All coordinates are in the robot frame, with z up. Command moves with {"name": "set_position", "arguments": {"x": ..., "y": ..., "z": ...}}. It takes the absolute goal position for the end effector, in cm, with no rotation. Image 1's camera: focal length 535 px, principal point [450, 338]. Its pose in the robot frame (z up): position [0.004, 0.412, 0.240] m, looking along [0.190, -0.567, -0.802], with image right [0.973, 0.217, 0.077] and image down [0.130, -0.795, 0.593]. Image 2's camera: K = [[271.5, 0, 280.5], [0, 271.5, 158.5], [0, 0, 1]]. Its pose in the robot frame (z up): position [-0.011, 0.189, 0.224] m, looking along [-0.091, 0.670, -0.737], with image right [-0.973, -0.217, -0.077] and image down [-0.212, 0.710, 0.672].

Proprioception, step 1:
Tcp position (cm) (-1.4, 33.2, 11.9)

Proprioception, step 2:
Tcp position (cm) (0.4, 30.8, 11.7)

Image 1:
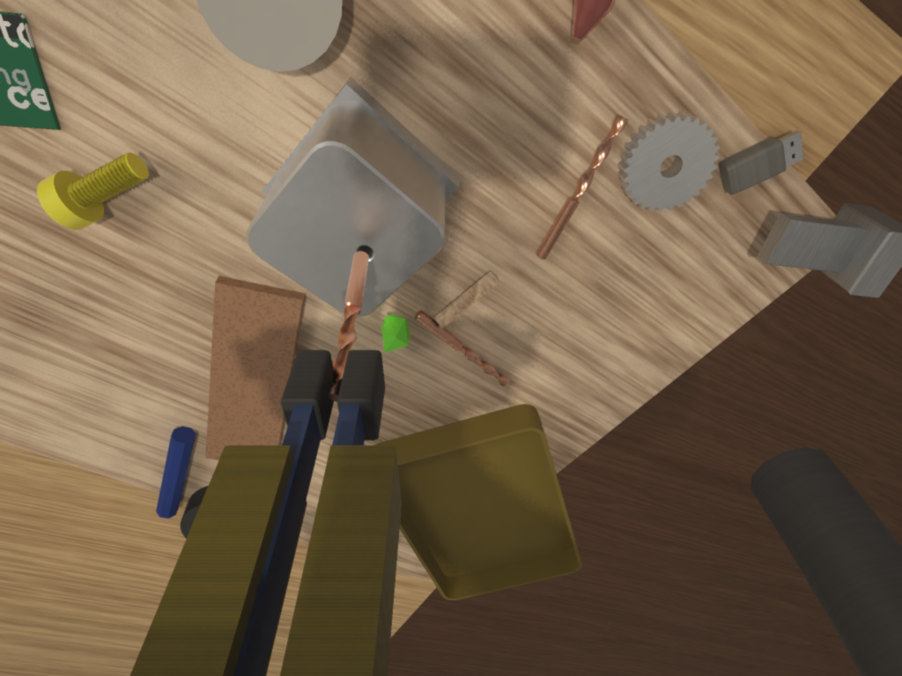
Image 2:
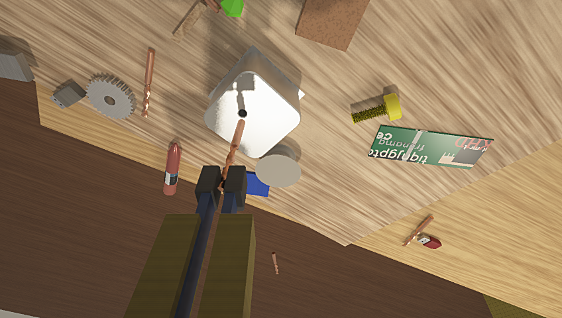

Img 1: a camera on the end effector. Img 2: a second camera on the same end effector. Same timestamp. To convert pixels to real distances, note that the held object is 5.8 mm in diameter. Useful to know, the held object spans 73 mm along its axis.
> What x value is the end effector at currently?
0.4
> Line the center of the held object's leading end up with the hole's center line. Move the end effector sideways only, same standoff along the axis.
{"name": "set_position", "arguments": {"x": 0.5, "y": 30.5, "z": 11.7}}
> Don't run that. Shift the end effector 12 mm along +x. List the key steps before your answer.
Now at (0.4, 30.8, 11.7)
Move by (1.2, 0.0, 0.0)
x: 0.4 + 1.2 = 1.6
y: 30.8 + 0.0 = 30.8
z: 11.7 + 0.0 = 11.7
So: {"name": "set_position", "arguments": {"x": 1.6, "y": 30.8, "z": 11.7}}
